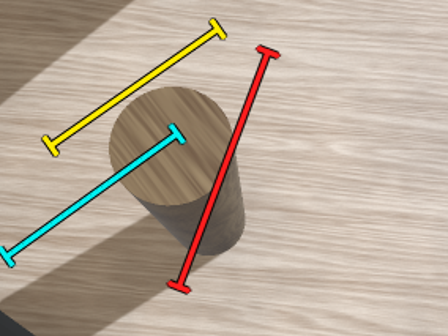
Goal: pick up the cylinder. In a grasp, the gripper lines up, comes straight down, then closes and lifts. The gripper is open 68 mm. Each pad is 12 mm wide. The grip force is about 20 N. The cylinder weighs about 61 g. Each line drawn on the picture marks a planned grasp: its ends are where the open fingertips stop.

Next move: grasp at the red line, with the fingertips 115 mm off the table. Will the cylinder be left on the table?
Yes
